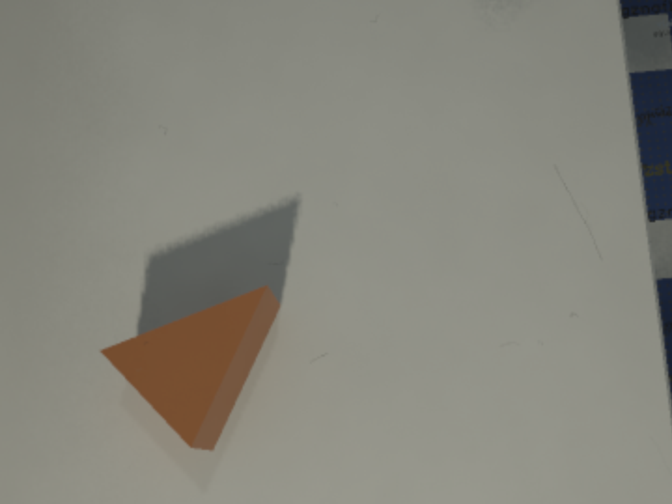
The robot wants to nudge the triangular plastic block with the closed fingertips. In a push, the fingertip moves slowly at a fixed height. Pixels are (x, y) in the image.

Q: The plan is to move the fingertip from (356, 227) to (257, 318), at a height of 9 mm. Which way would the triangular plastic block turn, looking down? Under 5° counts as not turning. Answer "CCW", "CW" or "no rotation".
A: no rotation
